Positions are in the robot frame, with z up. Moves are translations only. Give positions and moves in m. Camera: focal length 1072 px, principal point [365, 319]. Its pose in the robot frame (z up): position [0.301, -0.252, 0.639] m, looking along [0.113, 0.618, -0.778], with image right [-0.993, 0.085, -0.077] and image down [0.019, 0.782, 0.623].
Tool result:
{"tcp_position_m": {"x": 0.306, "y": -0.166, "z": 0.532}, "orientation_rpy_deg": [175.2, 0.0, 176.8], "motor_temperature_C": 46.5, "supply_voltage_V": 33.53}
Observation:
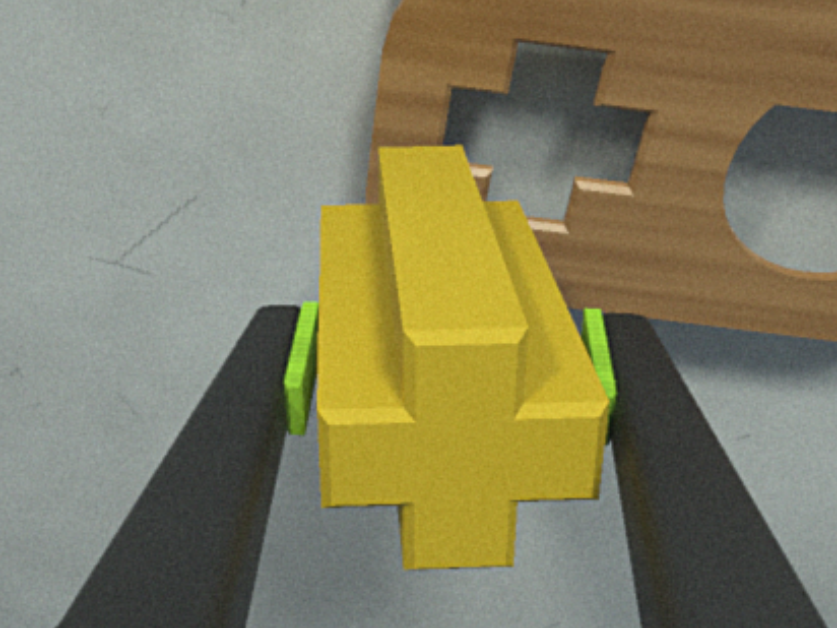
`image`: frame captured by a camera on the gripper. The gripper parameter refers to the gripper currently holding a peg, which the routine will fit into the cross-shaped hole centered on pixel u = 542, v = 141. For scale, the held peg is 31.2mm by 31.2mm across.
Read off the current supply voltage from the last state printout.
33.53 V
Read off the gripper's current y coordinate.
-0.166 m
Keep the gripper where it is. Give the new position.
{"x": 0.306, "y": -0.166, "z": 0.532}
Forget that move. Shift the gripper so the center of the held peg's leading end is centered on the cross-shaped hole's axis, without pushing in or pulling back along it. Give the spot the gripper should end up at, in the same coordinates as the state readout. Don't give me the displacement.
{"x": 0.286, "y": -0.174, "z": 0.532}
